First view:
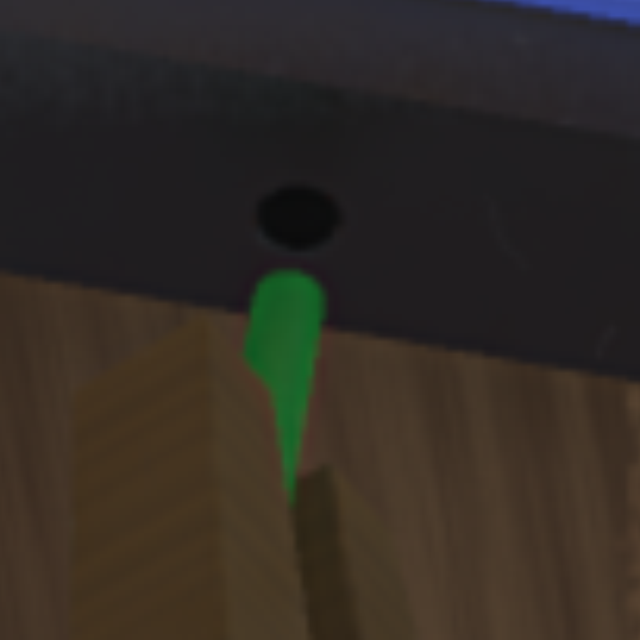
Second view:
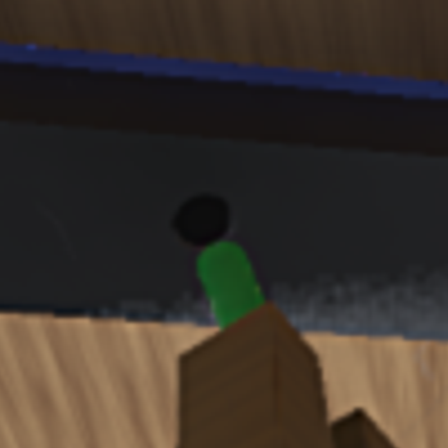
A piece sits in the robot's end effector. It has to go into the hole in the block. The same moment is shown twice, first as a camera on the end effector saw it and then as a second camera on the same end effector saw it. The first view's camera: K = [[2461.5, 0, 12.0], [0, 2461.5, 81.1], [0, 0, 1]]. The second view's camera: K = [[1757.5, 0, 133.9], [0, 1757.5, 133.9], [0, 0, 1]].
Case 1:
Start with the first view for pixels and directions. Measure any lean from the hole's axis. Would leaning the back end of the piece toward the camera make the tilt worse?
Yes
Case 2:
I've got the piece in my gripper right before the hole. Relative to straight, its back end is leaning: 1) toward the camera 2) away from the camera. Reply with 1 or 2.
1
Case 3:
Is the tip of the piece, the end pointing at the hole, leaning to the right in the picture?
Yes
